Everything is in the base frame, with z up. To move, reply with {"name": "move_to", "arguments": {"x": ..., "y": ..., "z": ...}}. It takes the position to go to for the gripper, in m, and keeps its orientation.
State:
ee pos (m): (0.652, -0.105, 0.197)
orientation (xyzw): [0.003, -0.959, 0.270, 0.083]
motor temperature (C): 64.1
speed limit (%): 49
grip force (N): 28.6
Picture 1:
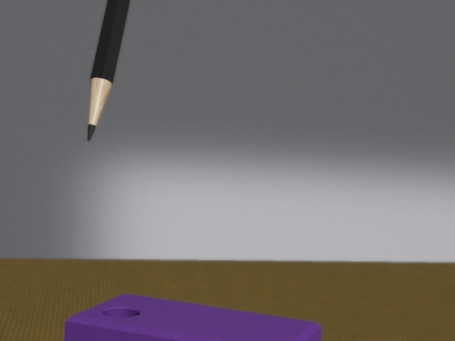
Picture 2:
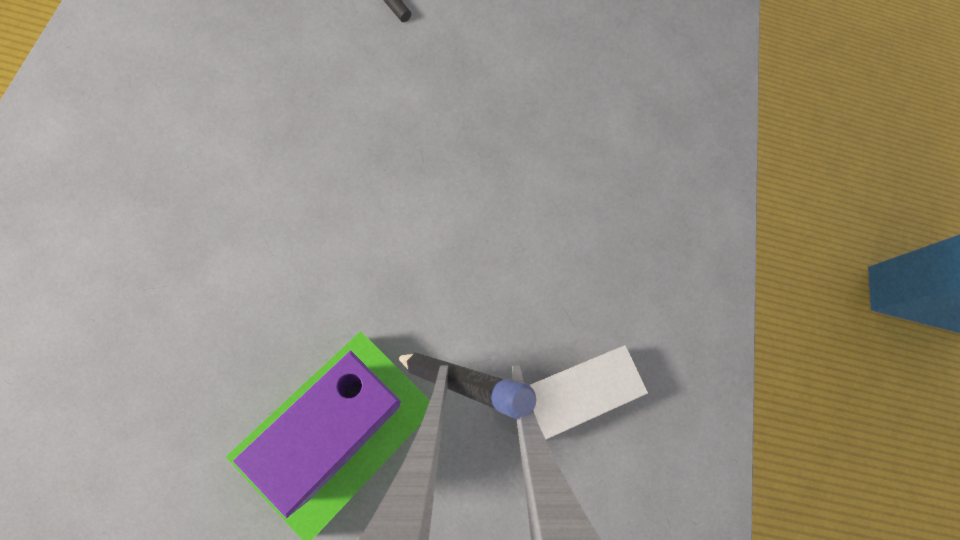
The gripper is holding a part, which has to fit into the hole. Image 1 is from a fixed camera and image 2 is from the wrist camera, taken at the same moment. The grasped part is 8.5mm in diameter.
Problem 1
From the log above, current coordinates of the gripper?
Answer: (0.652, -0.105, 0.197)
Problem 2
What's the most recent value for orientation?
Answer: [0.003, -0.959, 0.270, 0.083]
